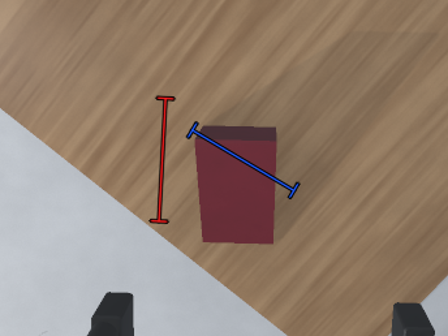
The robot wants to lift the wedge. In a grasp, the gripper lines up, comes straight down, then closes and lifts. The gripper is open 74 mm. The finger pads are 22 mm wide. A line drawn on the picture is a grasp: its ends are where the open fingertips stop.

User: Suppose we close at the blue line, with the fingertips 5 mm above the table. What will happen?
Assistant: It's held firmly, and lifts cleanly.
